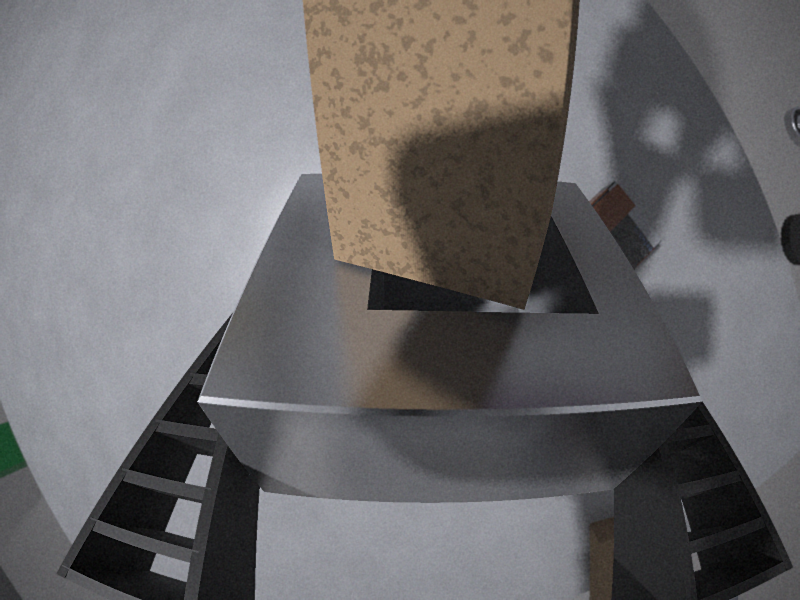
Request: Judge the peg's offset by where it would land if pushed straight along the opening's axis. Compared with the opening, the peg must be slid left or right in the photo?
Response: Right
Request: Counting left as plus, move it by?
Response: -3.2 mm
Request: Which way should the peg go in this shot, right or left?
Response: It should go right.
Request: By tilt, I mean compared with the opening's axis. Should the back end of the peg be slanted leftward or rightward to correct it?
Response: It should be slanted rightward.
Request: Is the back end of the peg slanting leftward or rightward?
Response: It slants leftward.
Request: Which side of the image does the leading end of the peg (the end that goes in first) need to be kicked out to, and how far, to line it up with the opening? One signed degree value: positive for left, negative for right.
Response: 2°
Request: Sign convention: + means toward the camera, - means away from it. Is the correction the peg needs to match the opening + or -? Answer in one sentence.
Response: The correction is +.
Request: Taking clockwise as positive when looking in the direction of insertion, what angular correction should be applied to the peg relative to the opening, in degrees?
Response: -23°
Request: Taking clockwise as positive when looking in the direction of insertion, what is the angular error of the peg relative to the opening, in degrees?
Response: 23°
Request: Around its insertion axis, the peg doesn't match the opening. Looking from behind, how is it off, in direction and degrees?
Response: Clockwise by 23°
